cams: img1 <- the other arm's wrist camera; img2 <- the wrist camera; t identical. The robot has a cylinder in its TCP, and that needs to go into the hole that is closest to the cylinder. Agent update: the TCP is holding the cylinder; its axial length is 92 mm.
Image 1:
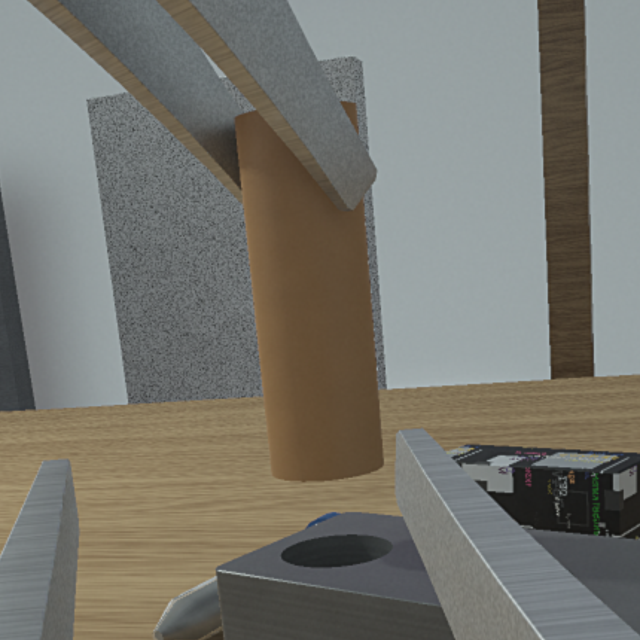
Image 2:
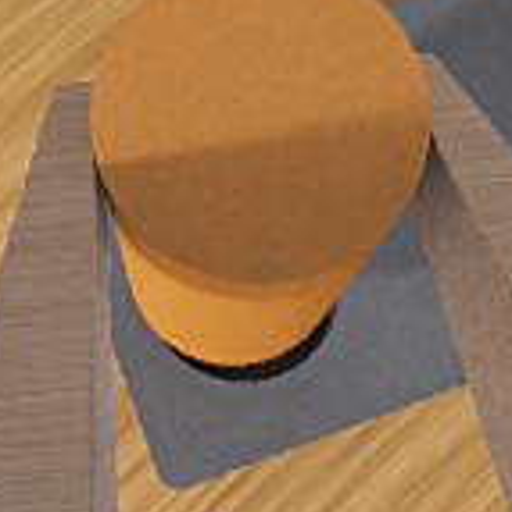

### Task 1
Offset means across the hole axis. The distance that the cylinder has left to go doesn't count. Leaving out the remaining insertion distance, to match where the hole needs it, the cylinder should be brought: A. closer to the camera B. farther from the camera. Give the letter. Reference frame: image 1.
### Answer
A
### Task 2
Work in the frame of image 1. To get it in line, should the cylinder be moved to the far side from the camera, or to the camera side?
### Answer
To the camera side, 2 mm.
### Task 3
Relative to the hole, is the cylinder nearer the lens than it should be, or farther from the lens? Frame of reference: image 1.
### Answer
Farther
